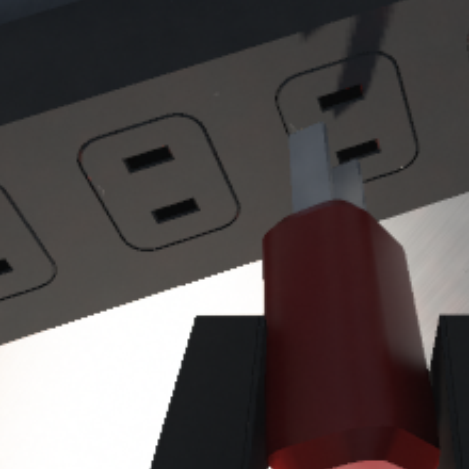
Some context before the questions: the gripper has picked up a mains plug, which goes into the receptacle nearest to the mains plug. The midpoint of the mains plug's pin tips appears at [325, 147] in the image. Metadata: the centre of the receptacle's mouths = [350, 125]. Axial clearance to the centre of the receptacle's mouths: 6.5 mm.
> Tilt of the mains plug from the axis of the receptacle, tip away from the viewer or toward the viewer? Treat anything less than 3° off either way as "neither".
toward
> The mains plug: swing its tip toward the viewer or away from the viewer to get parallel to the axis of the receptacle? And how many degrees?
15.2° away
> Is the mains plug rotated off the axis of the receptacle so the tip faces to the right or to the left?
right
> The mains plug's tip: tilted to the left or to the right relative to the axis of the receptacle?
right
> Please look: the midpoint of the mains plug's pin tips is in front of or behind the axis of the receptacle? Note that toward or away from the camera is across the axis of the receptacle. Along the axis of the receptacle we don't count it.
in front
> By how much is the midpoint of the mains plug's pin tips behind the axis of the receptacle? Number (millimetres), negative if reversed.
-1.8
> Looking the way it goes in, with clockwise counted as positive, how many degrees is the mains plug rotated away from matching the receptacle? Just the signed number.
-14.3
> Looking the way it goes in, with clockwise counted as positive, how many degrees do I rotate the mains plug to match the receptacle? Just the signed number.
+14.3
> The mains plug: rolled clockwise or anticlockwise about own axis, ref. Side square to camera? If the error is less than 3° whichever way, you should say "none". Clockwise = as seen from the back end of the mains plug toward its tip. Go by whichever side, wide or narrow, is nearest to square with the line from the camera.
anticlockwise
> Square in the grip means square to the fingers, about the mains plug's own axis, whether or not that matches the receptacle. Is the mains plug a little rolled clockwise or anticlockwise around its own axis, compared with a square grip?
anticlockwise
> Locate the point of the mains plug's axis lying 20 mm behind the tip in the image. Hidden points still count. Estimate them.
[337, 259]
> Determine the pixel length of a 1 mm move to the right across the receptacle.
5.5
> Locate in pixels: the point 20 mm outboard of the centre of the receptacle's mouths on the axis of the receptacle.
[372, 202]
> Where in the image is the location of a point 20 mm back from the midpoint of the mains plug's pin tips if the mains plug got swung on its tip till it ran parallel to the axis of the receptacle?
[344, 234]
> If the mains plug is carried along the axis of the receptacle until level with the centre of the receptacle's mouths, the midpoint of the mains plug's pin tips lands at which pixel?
[320, 125]
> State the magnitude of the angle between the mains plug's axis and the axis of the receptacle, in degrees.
16.2
